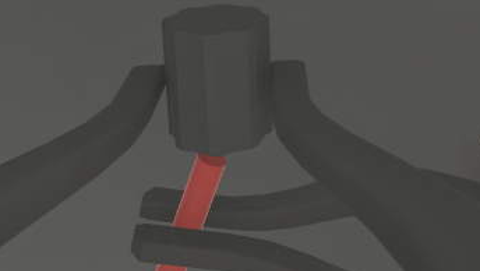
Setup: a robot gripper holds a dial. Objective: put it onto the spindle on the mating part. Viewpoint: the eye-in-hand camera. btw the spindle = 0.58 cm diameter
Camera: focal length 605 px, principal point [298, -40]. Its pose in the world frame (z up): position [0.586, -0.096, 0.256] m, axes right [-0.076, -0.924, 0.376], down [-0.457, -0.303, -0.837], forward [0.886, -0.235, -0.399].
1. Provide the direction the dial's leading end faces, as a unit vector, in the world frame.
[-0.27, -0.36, -0.89]
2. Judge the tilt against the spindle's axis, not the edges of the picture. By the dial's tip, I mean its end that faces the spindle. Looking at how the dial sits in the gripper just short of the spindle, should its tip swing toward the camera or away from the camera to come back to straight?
Its tip should swing 3° toward the camera.
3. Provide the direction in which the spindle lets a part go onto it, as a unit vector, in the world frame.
[-0.26, 0.00, -0.96]
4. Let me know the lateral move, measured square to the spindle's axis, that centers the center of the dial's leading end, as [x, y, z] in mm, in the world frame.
[-1.1, 0.1, 0.3]
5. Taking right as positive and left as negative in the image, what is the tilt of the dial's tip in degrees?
21°
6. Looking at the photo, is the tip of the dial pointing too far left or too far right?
It's pointing too far right.
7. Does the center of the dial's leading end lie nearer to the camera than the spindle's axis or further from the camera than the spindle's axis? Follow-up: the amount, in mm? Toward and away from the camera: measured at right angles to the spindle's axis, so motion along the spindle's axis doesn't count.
1.2 mm further
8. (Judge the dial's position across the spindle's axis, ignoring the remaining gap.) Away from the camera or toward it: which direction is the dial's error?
Away from the camera.
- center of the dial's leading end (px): [221, 130]
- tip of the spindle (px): [212, 158]
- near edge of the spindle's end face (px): [209, 165]
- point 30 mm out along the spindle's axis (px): [263, 16]
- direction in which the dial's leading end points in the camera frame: [0.02, 0.98, 0.20]
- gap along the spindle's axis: 5.4 mm
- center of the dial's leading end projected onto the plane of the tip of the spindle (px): [212, 155]
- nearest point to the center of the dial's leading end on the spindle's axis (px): [221, 133]
